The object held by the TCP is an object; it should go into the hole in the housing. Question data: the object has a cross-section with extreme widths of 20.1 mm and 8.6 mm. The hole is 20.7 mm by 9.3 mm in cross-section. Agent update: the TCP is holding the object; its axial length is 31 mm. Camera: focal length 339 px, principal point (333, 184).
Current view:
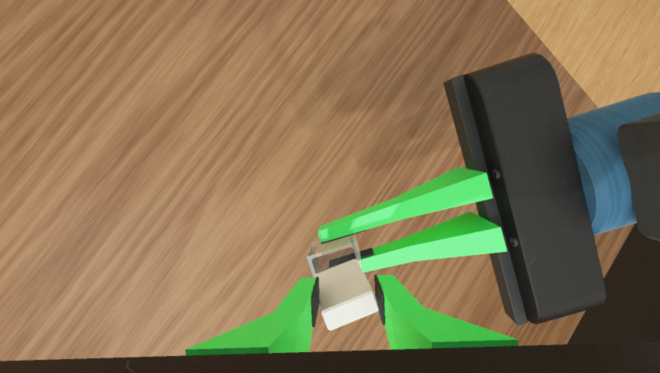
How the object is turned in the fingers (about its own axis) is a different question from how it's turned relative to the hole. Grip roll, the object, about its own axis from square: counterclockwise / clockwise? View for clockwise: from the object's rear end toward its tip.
counterclockwise

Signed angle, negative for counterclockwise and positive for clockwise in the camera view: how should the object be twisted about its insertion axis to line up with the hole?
2°

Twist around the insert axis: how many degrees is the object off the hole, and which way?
2°, counterclockwise

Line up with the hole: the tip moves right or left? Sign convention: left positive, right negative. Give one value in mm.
1.9

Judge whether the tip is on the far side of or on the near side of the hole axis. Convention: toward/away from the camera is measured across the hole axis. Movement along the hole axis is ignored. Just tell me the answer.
far side

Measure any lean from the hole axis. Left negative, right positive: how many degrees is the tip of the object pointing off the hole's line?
-9°

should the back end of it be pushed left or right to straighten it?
left

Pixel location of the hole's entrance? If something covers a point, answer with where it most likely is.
(334, 261)

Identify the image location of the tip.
(338, 274)

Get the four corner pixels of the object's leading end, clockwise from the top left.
(315, 275), (355, 259), (360, 273), (321, 288)

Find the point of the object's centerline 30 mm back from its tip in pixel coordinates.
(350, 310)

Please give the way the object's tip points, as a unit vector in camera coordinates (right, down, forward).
[-0.14, -0.17, 0.98]

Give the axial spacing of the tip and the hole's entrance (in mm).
10.0 mm

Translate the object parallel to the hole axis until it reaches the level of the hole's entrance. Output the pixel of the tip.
(338, 265)
